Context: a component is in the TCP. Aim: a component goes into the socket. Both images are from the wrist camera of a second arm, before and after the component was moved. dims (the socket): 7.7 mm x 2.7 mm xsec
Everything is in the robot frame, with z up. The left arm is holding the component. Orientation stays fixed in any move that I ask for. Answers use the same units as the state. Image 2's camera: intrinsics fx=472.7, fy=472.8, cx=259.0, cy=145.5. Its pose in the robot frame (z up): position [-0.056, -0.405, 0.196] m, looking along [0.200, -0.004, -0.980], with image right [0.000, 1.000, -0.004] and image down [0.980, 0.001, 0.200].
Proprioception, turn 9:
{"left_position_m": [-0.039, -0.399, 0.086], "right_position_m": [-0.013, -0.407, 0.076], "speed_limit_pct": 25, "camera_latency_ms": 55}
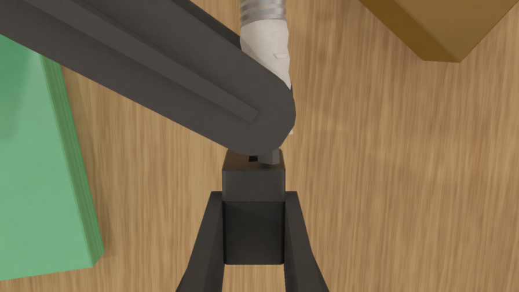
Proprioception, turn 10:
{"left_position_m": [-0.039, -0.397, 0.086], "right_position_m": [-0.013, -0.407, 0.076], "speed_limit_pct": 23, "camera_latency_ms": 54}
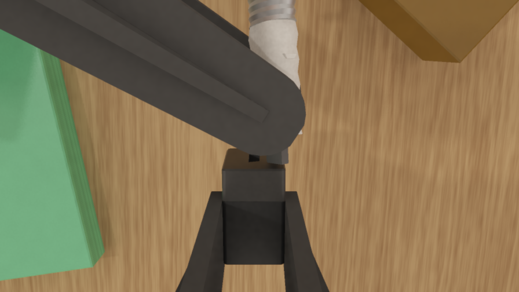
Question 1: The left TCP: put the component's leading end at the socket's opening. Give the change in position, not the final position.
[0.000, -0.006, -0.007]

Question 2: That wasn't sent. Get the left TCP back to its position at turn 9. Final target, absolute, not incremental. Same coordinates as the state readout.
[-0.039, -0.399, 0.086]
